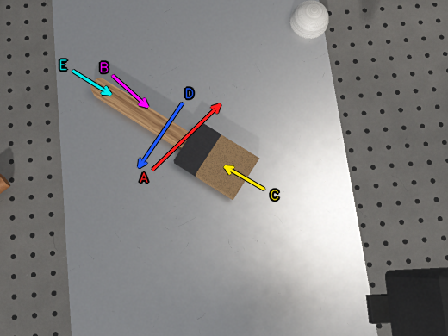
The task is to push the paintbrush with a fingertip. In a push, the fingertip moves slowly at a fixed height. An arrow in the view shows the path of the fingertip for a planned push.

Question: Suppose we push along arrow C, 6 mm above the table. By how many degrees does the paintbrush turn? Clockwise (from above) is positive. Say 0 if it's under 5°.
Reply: 0

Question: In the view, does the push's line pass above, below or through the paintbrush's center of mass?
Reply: Through it

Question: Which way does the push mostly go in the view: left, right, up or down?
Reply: left
